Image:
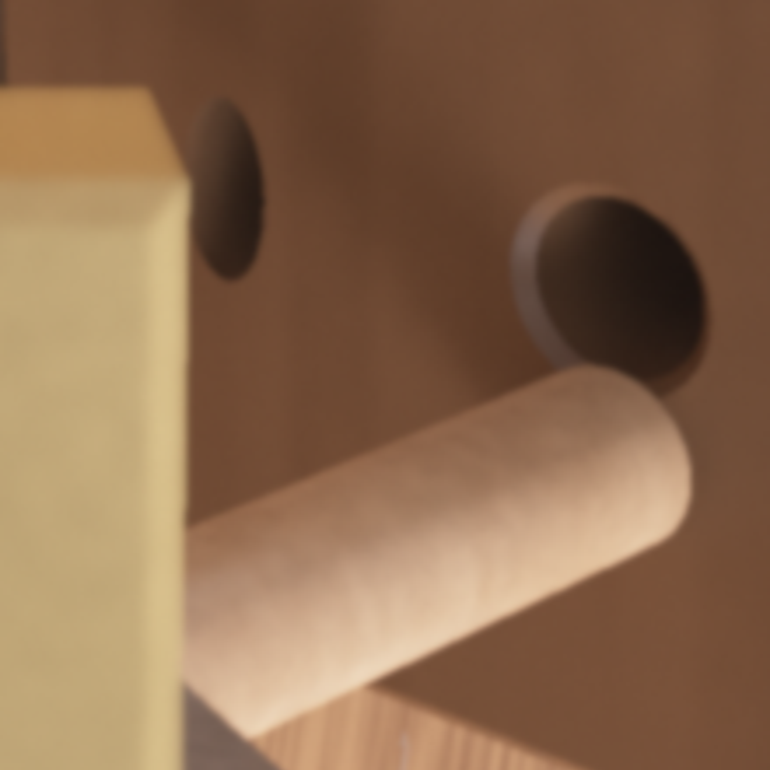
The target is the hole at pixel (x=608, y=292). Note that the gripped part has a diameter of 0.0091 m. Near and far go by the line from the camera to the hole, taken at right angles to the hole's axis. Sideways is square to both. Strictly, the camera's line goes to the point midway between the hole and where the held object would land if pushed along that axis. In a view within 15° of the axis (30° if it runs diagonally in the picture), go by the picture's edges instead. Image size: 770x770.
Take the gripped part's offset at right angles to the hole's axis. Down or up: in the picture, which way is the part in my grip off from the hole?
down

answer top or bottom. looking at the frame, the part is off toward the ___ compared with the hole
bottom

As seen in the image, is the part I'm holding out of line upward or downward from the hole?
downward

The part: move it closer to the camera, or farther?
Closer

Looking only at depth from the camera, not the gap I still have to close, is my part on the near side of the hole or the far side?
It's on the far side.

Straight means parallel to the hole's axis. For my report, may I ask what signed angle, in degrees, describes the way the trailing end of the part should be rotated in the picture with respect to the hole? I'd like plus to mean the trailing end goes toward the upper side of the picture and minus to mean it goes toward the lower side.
-2°
